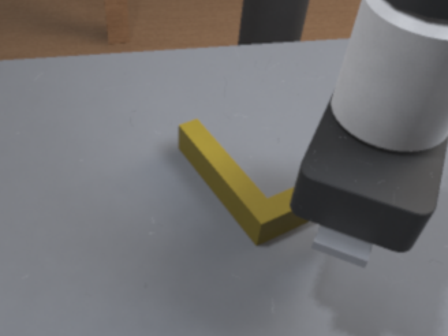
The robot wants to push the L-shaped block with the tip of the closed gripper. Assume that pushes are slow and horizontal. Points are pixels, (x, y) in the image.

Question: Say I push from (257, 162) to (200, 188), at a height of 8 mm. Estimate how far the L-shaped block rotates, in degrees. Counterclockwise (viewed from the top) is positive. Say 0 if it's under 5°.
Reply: 37
